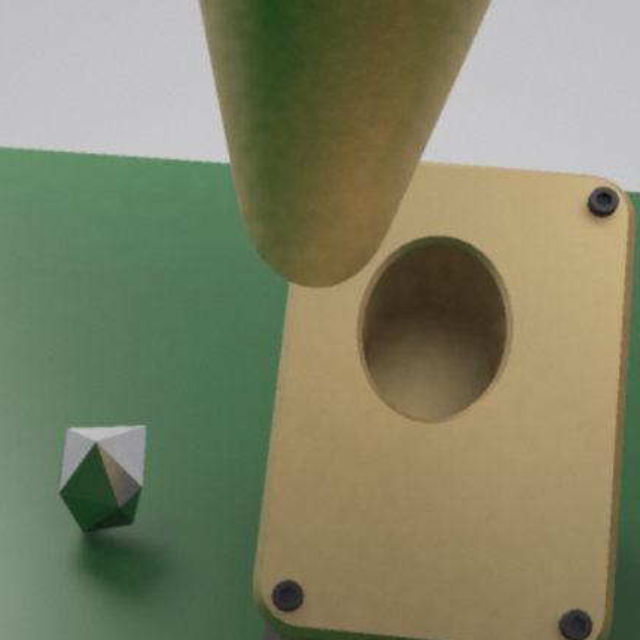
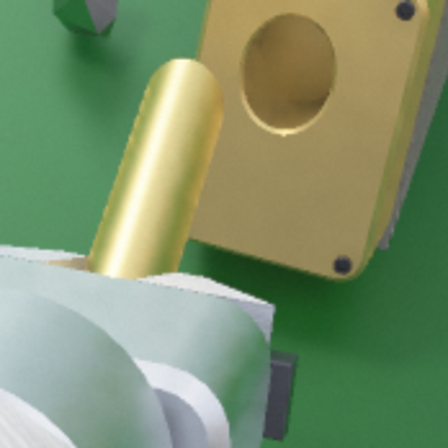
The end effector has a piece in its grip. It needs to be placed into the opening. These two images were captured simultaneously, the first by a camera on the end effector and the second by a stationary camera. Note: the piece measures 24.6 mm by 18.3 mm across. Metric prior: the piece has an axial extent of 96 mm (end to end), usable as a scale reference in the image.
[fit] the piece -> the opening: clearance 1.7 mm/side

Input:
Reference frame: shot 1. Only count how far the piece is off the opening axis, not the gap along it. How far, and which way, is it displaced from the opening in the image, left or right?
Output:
16 mm left

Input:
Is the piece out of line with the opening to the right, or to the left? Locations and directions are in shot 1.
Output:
left

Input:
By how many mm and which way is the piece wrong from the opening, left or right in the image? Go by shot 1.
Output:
16 mm left

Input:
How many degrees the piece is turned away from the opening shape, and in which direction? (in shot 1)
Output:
5° counterclockwise

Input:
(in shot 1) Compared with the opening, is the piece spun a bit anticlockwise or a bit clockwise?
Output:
anticlockwise

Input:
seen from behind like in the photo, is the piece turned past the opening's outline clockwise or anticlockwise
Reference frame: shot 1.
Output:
anticlockwise

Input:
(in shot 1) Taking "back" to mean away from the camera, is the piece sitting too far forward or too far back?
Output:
too far back

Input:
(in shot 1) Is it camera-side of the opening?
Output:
No.

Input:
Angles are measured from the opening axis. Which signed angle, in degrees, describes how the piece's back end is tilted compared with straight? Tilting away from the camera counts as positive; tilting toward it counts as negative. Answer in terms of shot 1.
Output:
-14°

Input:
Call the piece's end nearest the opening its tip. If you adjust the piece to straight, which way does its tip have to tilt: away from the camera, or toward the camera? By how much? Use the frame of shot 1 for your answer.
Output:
Toward the camera, 14 degrees

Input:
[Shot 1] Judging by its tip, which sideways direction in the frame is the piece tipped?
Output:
Left
